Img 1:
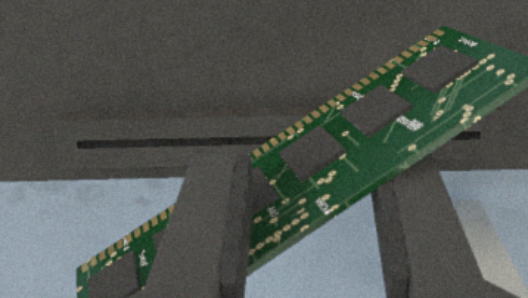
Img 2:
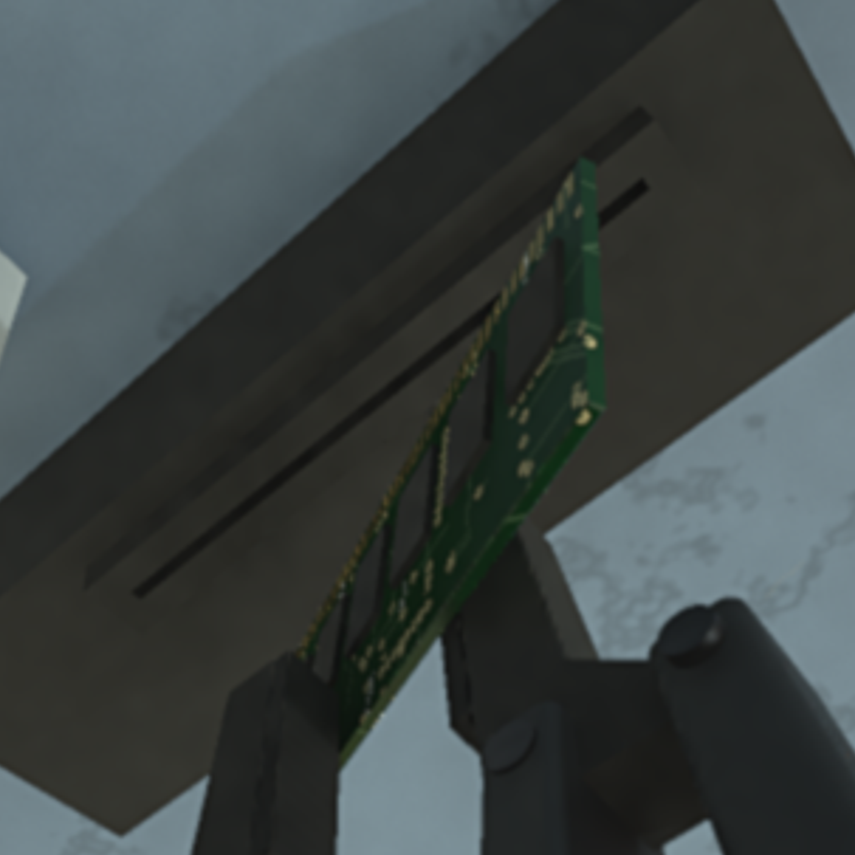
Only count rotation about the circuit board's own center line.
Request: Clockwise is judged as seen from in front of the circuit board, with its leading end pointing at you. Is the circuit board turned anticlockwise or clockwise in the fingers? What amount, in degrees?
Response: Clockwise, 28°
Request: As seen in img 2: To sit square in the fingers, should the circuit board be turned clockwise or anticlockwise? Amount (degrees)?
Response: Clockwise, 28°
